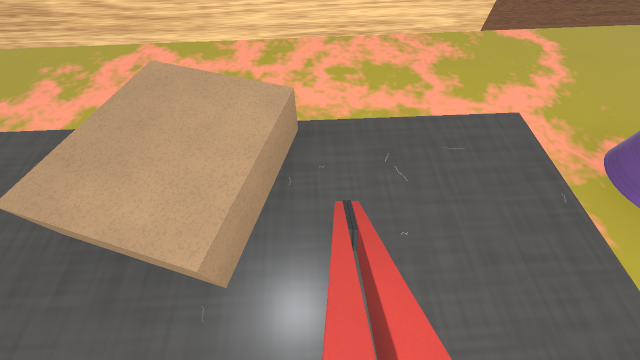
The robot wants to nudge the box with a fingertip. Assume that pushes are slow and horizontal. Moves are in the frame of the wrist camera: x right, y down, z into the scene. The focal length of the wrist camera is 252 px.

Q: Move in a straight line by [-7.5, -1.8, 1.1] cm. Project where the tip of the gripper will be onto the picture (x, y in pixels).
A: [216, 176]

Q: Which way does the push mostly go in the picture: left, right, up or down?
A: left

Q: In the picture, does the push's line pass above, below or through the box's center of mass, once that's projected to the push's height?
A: Through it

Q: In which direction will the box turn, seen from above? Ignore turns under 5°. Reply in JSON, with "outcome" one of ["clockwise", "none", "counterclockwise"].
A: {"outcome": "none"}

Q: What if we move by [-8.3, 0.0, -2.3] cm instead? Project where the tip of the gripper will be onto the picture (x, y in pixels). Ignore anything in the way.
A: [168, 214]
